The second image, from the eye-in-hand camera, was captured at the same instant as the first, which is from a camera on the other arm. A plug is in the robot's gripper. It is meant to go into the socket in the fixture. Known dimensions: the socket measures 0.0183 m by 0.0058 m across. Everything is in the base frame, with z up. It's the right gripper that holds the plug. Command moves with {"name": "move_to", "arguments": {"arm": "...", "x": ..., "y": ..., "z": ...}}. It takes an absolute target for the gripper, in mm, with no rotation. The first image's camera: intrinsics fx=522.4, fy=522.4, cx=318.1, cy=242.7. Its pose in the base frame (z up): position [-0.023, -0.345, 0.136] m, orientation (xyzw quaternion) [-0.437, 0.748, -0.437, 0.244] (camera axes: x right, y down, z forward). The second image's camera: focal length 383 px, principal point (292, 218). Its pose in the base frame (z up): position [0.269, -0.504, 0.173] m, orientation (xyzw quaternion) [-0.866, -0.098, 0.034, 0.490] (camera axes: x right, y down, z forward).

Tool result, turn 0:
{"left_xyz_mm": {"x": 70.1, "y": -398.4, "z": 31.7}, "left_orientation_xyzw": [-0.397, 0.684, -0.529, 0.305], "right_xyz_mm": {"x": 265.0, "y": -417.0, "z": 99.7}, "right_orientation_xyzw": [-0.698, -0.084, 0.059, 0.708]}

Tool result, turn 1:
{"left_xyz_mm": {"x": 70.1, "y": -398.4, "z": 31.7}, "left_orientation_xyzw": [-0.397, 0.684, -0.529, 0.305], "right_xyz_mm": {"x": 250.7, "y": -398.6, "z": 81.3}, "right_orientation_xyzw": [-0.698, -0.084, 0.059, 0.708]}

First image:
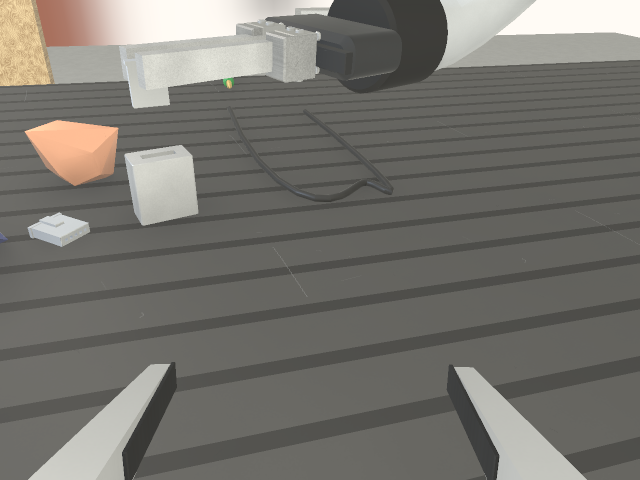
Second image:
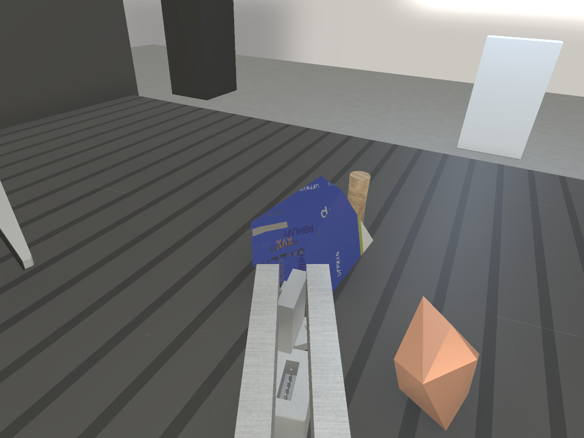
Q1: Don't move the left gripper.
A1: {"name": "move_to", "arguments": {"arm": "left", "x": 70.1, "y": -398.4, "z": 31.7}}
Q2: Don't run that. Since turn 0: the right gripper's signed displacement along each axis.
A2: {"x": -14.3, "y": 18.4, "z": -18.4}
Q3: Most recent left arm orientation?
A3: [-0.397, 0.684, -0.529, 0.305]
